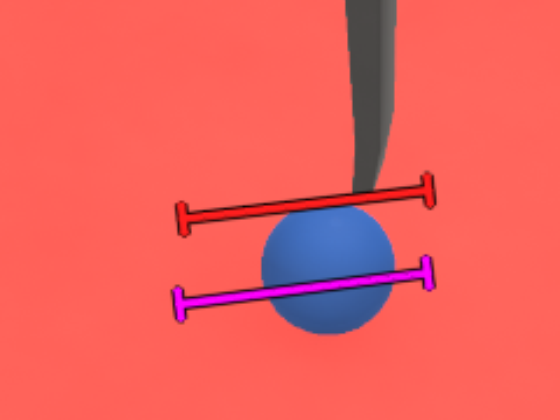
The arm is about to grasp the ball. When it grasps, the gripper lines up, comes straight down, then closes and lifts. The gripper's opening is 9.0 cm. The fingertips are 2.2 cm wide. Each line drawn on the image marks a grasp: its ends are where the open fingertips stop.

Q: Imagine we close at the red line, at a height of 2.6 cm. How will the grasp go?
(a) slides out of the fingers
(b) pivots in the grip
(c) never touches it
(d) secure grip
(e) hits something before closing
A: a
